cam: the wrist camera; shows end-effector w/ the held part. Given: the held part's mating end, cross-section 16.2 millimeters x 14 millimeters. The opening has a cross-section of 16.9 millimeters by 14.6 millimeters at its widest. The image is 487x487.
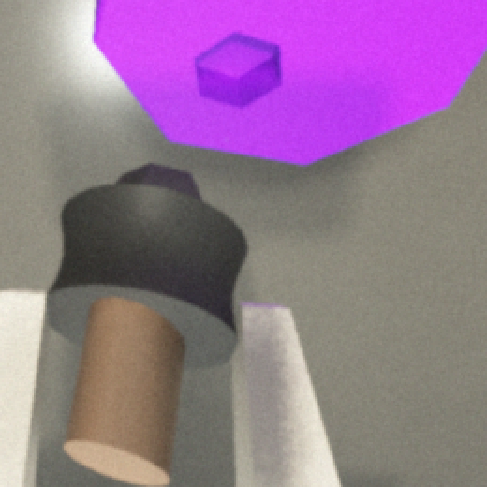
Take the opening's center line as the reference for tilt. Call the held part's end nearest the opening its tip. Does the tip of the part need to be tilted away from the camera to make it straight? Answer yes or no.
yes

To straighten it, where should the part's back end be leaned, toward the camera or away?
It should be leaned toward the camera.

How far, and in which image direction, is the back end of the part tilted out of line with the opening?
10° to the left

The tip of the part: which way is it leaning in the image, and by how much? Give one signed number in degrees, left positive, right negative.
-10°

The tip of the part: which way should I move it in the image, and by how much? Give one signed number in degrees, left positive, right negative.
10°

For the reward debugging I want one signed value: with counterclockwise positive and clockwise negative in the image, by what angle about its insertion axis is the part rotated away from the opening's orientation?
6°

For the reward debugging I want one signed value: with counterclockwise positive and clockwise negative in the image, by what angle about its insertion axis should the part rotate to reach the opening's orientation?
-6°

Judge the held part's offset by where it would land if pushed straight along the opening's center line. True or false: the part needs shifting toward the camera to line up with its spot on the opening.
True

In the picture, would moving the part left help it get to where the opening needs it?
No
